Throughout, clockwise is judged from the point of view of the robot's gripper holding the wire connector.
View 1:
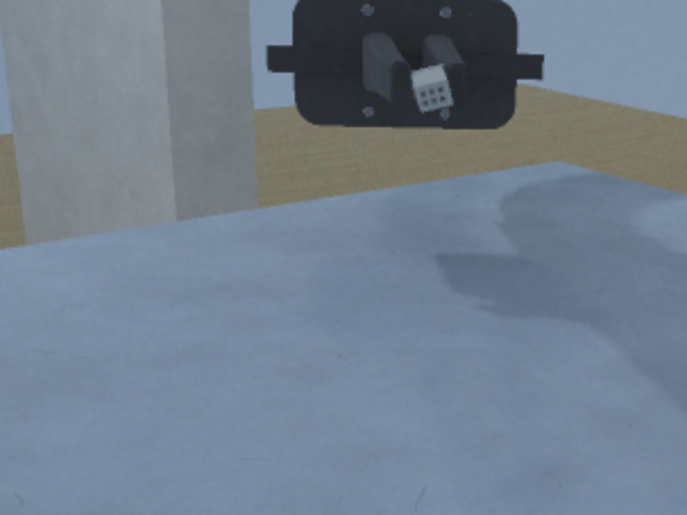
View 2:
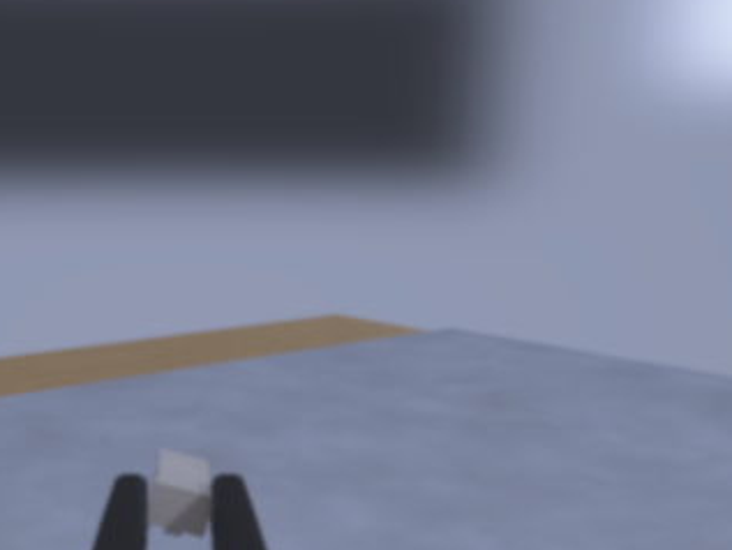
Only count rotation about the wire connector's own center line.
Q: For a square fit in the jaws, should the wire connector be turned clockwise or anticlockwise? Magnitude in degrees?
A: 15° anticlockwise
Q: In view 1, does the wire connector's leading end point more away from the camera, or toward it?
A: Toward
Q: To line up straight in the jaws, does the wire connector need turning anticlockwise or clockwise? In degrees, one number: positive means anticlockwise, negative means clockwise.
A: 15
